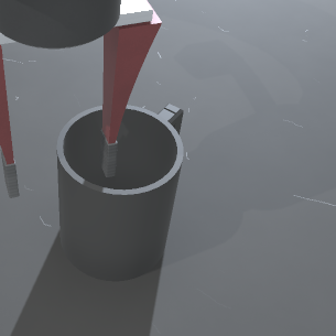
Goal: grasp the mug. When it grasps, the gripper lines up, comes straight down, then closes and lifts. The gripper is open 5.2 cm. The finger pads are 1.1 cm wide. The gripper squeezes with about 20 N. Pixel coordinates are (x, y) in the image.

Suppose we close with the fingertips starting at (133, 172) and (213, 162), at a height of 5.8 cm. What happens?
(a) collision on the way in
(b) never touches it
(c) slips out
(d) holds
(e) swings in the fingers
d
